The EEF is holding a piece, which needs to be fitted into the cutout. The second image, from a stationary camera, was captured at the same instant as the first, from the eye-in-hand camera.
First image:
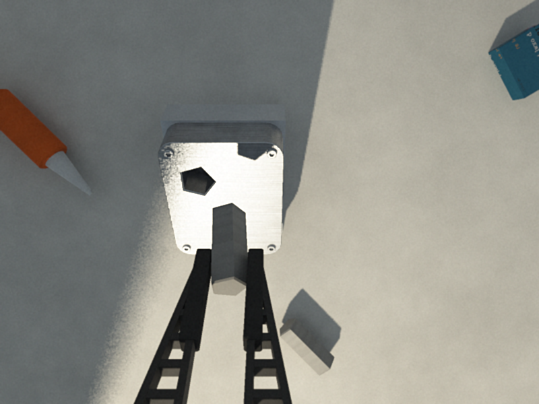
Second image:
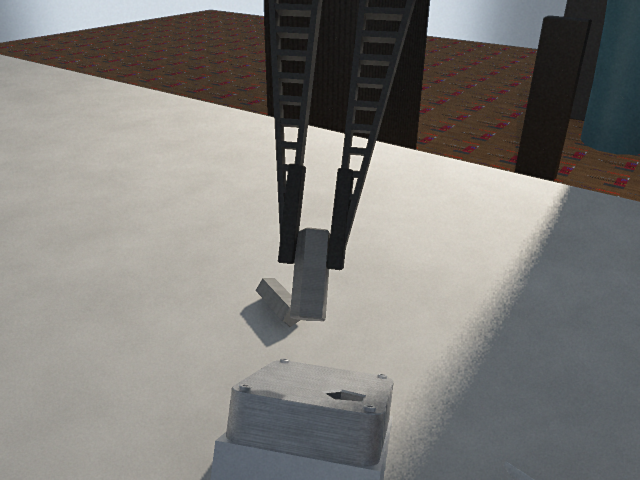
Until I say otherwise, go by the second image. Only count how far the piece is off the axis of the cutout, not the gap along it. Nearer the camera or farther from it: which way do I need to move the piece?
Farther from it.
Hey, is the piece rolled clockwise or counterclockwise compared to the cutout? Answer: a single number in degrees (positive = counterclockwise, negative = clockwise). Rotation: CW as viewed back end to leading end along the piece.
0
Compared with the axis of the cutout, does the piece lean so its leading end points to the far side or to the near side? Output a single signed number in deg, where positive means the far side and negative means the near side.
-11
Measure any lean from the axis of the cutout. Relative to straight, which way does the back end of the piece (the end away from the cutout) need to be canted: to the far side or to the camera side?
Camera side
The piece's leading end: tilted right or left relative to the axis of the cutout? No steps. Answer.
right
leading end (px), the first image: [227, 212]
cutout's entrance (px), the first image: [197, 181]
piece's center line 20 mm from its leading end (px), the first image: [228, 253]
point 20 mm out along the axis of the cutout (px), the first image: [190, 209]
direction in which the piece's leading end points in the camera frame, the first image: [-0.08, -0.77, 0.64]
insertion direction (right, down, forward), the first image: [0.00, -0.63, 0.77]
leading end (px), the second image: [308, 319]
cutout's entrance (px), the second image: [345, 395]
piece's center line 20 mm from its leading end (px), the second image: [312, 268]
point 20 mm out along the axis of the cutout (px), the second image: [351, 343]
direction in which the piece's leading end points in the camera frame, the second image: [-0.08, 0.97, -0.22]
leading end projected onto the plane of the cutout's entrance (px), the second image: [299, 390]
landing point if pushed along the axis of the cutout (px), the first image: [232, 174]
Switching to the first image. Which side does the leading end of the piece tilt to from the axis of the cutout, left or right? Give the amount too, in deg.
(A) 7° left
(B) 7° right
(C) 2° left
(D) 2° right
A
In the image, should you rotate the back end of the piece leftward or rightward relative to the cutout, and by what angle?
Leftward, 7°
